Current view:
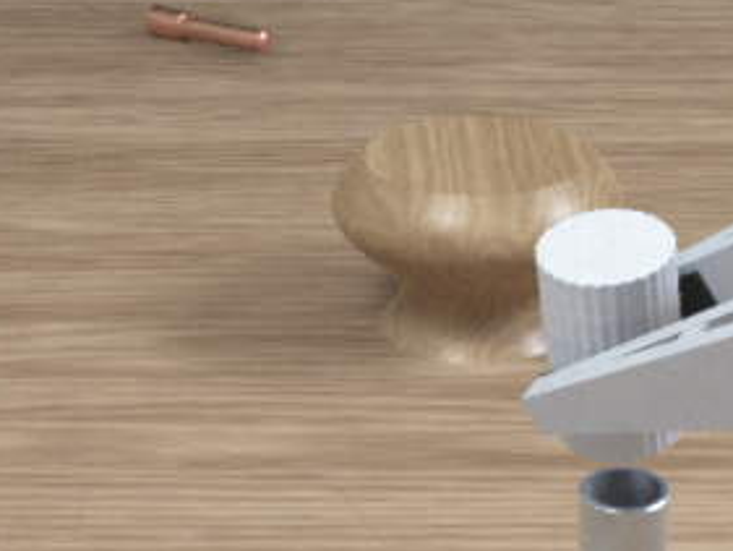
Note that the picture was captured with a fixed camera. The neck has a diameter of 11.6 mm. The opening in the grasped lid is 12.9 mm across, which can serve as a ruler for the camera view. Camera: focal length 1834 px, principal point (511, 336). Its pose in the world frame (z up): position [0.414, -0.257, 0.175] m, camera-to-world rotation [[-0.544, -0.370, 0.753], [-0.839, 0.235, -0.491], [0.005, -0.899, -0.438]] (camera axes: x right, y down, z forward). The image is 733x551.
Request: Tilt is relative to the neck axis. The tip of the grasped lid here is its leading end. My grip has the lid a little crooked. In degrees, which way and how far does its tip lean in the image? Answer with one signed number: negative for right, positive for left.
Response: -5.5°
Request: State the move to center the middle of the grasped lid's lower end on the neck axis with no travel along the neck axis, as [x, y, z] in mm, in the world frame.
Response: [-1.3, -0.1, 0.0]
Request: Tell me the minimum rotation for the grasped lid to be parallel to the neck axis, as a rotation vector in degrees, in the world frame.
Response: [10, 5, 0]
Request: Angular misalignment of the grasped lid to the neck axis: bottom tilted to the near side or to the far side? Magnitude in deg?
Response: Far side, 10.0°
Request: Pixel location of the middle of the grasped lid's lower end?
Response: (620, 421)
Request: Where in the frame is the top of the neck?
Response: (624, 488)
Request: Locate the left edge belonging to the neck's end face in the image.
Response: (579, 486)
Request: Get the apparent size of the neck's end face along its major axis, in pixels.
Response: 91 px
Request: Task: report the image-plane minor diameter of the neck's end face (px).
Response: 46 px
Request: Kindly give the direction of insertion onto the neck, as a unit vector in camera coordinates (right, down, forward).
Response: [0.00, 0.90, 0.44]
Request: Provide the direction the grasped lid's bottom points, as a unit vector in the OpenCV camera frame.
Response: [0.10, 0.81, 0.58]
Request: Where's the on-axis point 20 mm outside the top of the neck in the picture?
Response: (629, 347)
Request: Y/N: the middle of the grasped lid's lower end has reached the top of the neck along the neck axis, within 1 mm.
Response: No
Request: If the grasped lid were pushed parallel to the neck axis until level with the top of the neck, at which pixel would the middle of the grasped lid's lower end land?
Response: (618, 484)
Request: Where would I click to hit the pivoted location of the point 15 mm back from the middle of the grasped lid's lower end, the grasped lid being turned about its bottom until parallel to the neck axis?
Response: (624, 312)
